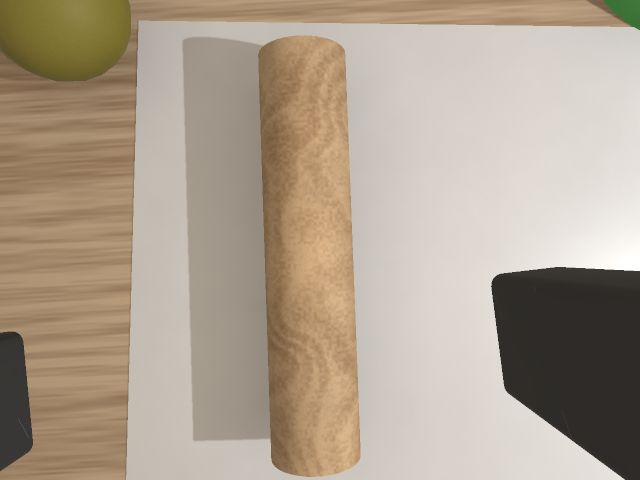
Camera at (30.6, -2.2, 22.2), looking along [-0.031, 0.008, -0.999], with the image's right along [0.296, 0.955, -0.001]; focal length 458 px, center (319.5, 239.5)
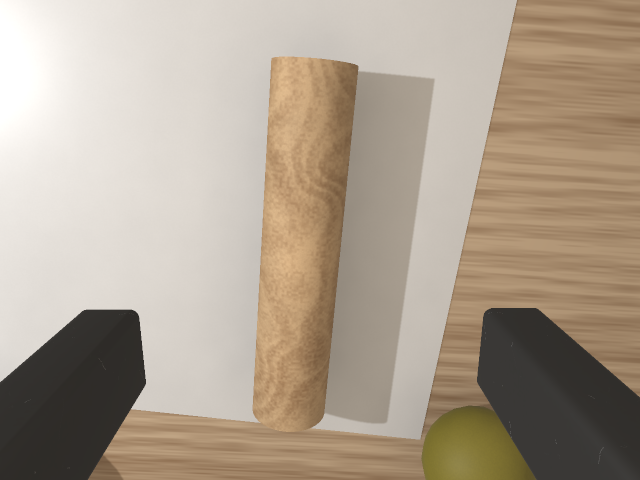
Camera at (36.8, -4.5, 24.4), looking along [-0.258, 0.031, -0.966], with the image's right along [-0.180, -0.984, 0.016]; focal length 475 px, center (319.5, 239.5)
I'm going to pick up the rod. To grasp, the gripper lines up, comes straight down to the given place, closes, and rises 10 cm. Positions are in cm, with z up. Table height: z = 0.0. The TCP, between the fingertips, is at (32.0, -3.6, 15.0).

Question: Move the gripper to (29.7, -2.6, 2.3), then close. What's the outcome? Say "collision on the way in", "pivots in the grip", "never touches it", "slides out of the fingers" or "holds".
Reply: holds

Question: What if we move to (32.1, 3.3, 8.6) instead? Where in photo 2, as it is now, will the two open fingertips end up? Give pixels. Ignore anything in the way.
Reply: (13, 292) and (222, 291)

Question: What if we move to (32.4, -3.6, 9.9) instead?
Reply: (195, 259) and (423, 259)

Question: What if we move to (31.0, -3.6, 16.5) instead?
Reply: (130, 431) and (509, 428)
